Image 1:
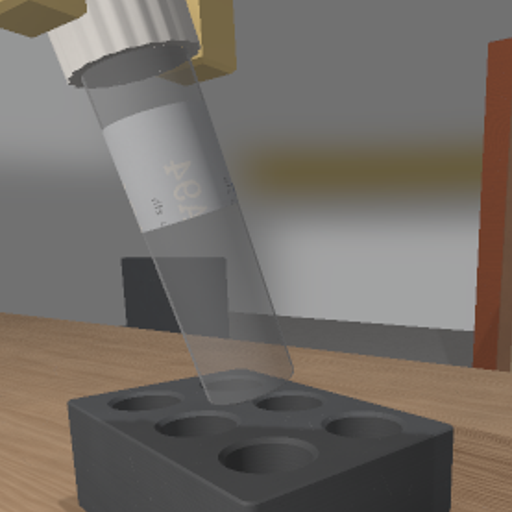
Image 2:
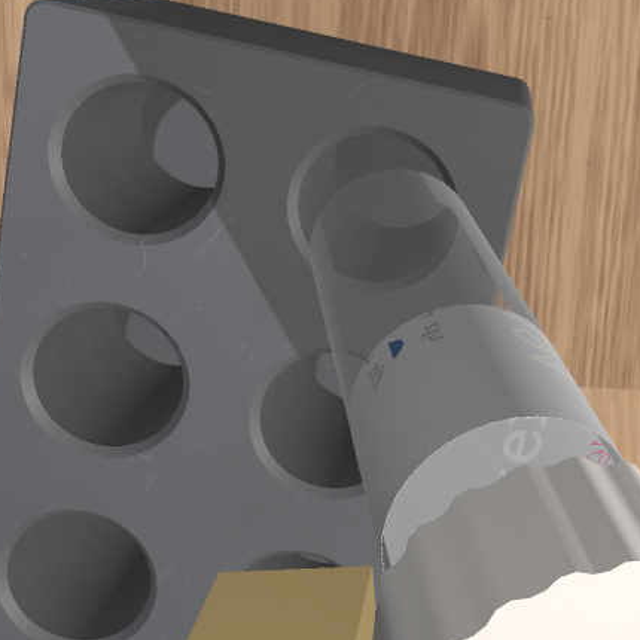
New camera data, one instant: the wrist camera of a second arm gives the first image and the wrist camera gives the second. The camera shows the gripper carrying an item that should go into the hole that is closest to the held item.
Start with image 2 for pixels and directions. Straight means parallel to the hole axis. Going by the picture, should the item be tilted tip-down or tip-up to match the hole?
tip-down
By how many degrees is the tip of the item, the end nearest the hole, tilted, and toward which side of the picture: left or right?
15° to the left
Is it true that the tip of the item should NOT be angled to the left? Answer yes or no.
yes
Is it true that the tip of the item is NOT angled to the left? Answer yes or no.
no
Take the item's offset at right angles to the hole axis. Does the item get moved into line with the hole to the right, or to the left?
left
